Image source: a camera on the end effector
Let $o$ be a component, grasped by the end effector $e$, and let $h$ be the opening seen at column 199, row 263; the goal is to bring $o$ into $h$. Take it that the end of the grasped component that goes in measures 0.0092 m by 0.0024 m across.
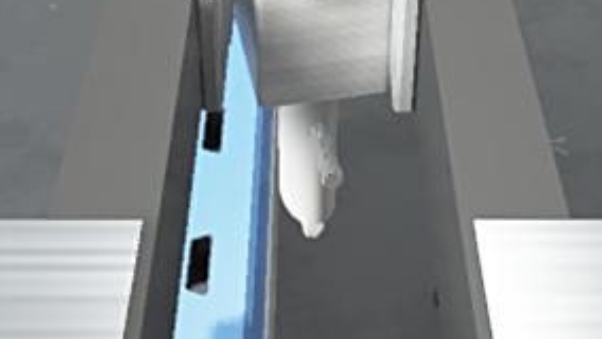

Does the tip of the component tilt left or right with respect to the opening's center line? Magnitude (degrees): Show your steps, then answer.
Tip at [307, 221]
30 mm back along its center line: [307, 35]
If it were straight, that would be at [307, 35]
The difference has a component of 0.0 px right
At about 8.78 px/mm, that's 0.0 / 8.78 = 0.0 mm
Its rear end leans asin(0.0 / 30) = 0° that way
Answer: 0 deg
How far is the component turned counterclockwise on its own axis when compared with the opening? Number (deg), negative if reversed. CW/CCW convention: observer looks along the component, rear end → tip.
12
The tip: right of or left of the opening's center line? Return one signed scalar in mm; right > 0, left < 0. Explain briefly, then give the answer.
Tip at [307, 221], opening at [199, 263]
Gap along the axis ≈ 4.5 mm
Pushed straight in, it lands at [307, 245]
Its miss has a component of 109.0 px right
Scale that way ≈ 7.78 px/mm
Offset = 109.0 / 7.78 = 14.0 mm
Answer: 14.0
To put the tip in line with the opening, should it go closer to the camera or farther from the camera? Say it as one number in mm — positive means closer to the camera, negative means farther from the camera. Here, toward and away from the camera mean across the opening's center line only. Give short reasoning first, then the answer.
Tip at [307, 221], opening at [199, 263]
Gap along the axis ≈ 4.5 mm
Pushed straight in, it lands at [307, 245]
Its miss has a component of 11.5 px farther from the camera
Scale that way ≈ 6.16 px/mm
Offset = 11.5 / 6.16 = 1.9 mm
Answer: 1.9
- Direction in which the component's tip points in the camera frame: [0.00, 0.86, 0.52]
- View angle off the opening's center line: 41 deg
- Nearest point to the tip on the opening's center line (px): [197, 239]
